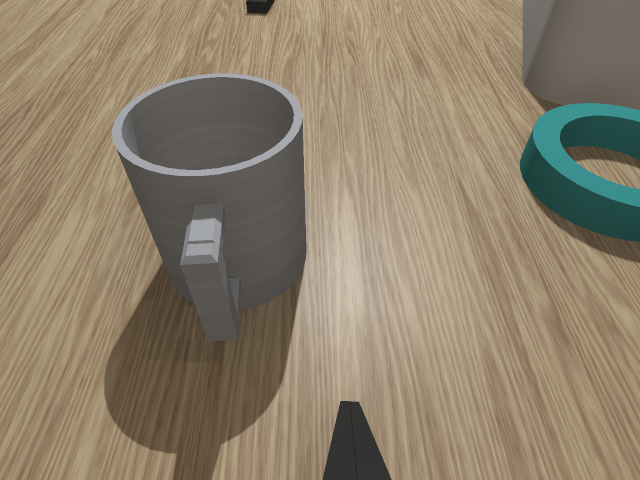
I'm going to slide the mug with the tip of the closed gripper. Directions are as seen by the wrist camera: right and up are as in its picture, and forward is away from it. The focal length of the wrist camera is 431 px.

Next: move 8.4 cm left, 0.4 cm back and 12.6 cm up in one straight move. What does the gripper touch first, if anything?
The mug

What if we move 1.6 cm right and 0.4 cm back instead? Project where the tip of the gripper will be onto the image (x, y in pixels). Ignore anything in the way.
[392, 416]

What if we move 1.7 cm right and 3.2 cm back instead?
[411, 451]
